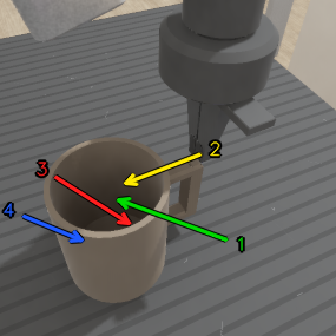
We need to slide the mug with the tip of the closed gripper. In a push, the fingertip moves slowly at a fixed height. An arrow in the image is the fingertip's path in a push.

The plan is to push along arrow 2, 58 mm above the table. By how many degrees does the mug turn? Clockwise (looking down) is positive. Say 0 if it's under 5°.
-7
